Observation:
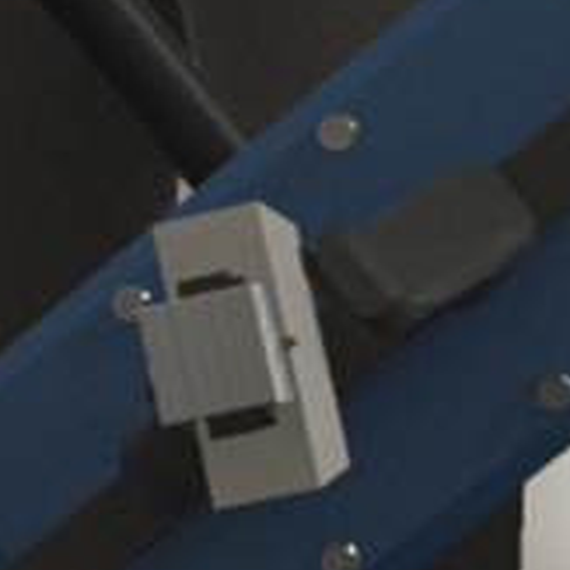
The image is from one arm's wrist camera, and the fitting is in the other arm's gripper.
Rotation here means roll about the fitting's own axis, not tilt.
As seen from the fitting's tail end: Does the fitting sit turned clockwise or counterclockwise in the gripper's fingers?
counterclockwise
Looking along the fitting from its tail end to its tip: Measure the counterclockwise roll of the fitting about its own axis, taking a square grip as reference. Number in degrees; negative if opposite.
26.7
